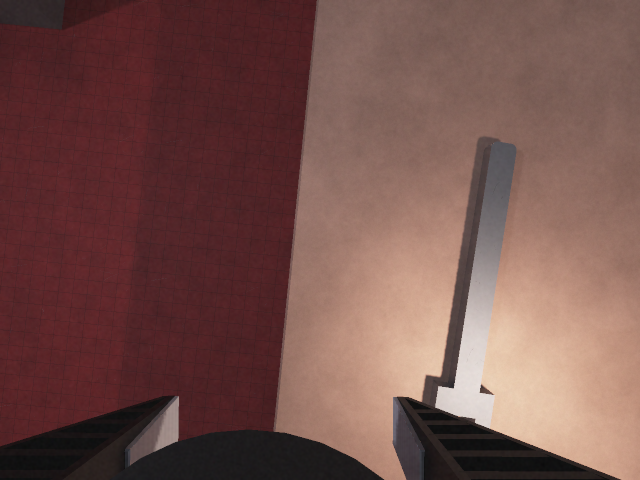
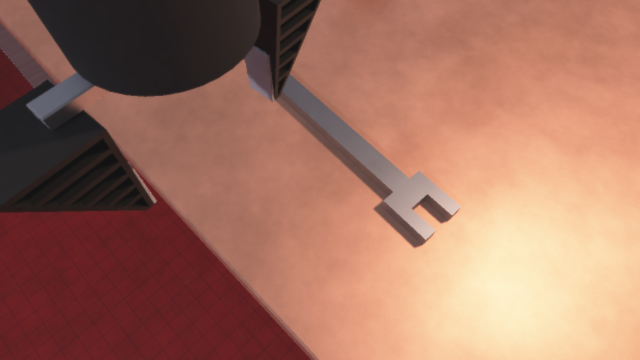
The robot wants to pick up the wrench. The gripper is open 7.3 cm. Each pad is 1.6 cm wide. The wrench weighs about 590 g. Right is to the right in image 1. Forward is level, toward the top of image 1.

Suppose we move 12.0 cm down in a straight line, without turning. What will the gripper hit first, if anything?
Nothing
